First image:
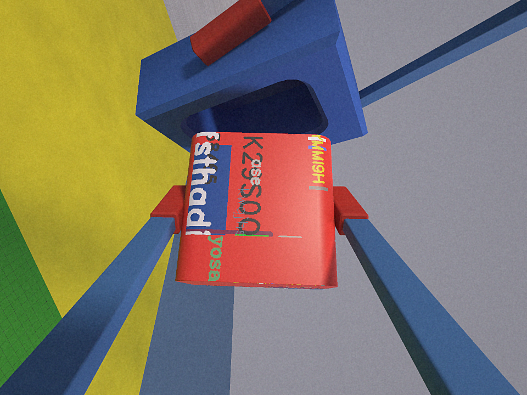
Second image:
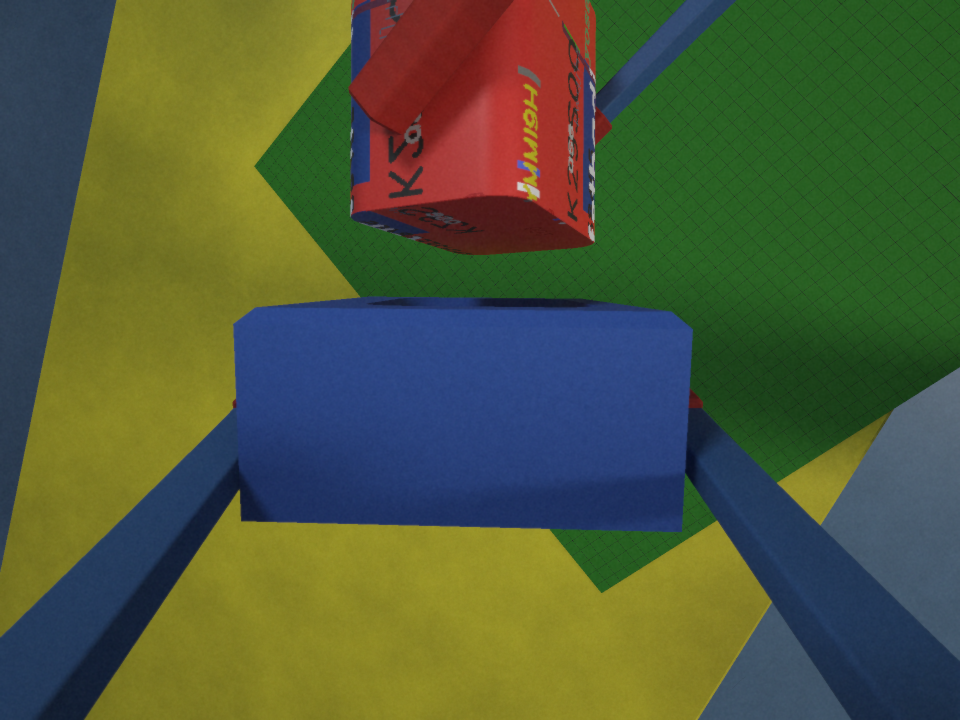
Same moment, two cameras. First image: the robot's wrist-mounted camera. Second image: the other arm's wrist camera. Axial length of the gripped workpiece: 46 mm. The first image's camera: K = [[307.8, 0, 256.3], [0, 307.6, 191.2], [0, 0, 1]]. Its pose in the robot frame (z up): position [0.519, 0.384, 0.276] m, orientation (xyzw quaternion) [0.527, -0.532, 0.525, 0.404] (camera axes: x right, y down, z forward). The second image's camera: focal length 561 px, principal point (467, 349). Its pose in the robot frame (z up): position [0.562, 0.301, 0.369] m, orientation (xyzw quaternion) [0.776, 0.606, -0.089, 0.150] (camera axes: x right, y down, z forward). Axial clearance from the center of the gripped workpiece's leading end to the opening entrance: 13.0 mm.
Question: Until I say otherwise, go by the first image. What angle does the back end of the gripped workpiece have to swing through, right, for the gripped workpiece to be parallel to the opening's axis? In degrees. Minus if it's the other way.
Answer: +6
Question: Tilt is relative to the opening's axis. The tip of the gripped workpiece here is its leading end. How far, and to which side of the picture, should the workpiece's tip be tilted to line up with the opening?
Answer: 6° to the left
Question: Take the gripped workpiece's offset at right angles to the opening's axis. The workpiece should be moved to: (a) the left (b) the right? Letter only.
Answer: a
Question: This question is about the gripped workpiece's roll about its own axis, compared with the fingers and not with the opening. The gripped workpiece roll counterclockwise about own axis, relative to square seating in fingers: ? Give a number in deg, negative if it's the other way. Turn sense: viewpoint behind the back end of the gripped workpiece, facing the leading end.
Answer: +1
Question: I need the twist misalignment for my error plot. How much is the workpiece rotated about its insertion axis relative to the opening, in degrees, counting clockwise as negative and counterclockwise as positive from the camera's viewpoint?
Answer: -25°
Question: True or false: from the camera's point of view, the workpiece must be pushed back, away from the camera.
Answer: True
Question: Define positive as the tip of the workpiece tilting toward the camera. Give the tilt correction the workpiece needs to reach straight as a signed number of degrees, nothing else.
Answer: -3
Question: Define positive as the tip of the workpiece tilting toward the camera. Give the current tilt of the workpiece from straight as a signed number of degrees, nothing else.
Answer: 3
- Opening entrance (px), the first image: (255, 127)
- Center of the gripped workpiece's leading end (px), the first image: (261, 155)
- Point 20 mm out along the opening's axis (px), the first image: (258, 173)
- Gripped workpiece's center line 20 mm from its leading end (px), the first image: (259, 206)
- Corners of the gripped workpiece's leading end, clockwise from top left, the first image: (188, 131), (334, 134), (317, 173), (205, 170)
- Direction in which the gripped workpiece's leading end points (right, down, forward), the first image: [0.04, -0.94, 0.33]
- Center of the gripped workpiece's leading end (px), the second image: (484, 232)
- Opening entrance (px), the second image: (482, 301)
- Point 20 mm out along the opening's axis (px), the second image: (483, 196)
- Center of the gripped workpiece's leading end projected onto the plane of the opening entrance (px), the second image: (484, 301)
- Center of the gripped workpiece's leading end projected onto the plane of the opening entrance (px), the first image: (258, 125)
